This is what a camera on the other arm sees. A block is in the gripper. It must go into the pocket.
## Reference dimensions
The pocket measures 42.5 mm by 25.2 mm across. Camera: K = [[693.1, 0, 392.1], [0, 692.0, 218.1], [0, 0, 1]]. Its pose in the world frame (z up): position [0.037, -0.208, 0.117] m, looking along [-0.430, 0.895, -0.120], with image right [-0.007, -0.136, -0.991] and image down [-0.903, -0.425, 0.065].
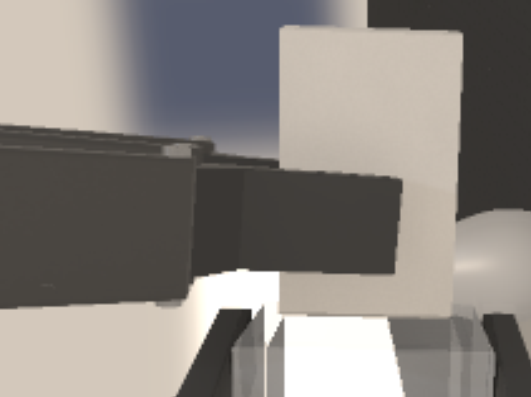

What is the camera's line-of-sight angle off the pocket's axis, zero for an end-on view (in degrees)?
73
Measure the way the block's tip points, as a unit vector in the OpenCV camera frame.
[-0.03, 0.99, 0.13]
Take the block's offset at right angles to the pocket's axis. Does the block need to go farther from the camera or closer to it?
Farther from the camera, by 6 mm.
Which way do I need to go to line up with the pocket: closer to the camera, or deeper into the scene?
Deeper into the scene.
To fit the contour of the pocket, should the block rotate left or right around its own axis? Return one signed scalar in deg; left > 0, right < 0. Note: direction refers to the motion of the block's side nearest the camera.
1
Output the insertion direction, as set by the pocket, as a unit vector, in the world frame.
[-0.96, -0.29, 0.07]
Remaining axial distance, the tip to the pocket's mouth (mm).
6 mm
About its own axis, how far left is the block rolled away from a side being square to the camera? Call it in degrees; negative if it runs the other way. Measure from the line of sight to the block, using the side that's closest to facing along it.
0
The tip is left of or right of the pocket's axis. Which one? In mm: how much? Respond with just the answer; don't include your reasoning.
0 mm
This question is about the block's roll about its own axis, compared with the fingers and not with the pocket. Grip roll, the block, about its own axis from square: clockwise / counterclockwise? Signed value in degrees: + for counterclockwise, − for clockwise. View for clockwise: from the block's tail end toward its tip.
-10
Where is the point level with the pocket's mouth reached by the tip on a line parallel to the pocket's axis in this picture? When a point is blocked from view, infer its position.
(365, 330)
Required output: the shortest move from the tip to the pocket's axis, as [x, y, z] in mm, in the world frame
[-1.7, 5.4, -0.9]
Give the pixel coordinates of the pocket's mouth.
(366, 323)
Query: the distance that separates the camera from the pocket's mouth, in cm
16.5 cm
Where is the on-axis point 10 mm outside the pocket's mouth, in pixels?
(367, 281)
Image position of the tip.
(365, 306)
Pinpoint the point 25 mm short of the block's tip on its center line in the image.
(368, 196)
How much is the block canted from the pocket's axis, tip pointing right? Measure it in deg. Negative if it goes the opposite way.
0
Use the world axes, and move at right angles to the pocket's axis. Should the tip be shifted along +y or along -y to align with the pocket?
+y
